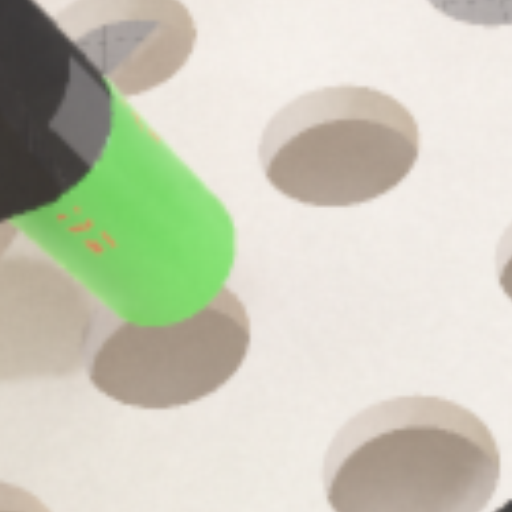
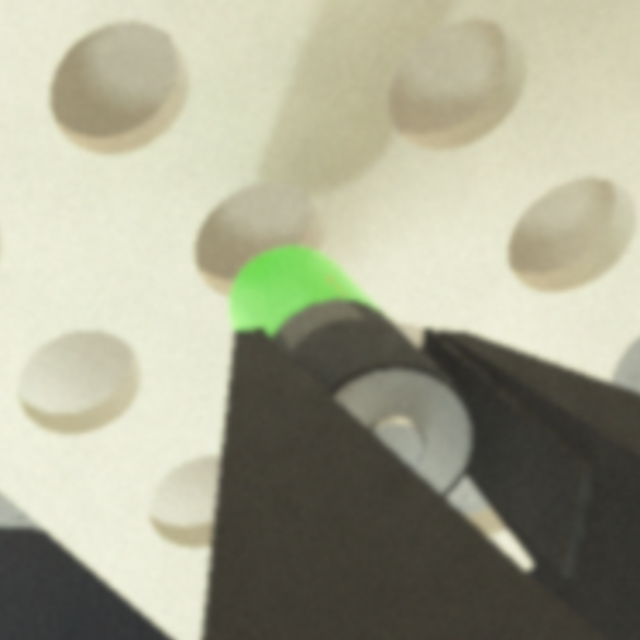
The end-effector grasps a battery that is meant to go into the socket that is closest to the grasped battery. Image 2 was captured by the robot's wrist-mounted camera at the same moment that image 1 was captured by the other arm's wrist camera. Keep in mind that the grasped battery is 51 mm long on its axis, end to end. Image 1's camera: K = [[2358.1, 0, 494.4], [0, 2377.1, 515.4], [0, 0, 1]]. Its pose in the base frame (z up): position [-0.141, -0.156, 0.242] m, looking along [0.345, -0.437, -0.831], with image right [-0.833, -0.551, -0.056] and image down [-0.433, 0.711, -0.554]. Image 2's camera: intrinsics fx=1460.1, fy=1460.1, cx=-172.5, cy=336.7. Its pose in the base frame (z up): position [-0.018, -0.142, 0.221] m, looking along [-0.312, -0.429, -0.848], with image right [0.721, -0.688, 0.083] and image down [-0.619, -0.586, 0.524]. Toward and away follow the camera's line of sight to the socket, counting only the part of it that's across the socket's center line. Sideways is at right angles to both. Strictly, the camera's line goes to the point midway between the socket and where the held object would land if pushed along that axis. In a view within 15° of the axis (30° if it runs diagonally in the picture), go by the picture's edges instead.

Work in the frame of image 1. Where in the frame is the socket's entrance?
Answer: (165,339)

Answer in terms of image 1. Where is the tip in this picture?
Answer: (166,255)

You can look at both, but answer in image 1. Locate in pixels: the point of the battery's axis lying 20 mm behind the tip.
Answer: (69,162)

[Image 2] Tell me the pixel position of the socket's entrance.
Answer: (259,242)

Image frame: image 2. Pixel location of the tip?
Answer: (289,304)

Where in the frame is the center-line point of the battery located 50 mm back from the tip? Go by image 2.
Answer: (391,441)

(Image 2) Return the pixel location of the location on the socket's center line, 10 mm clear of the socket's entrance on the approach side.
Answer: (287,281)

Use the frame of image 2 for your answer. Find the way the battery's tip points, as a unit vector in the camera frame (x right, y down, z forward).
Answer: [0.13, -0.26, 0.96]

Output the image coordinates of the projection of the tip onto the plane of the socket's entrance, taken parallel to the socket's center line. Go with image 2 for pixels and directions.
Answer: (256,257)

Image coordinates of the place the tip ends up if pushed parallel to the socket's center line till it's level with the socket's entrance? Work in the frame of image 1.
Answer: (187,334)

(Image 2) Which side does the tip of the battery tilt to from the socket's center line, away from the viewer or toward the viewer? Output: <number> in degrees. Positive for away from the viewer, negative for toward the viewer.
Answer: 20

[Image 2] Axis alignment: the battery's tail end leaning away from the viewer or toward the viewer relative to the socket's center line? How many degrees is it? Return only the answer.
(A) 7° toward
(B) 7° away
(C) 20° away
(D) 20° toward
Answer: D

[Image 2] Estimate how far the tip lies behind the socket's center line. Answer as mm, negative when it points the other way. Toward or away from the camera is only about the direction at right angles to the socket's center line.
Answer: 2

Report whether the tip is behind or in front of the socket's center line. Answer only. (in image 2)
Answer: behind

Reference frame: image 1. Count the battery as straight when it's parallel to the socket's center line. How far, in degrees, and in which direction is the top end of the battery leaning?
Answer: 17° to the left

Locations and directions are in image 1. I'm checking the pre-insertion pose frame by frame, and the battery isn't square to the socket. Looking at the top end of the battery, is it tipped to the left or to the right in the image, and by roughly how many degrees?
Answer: To the left, about 17°
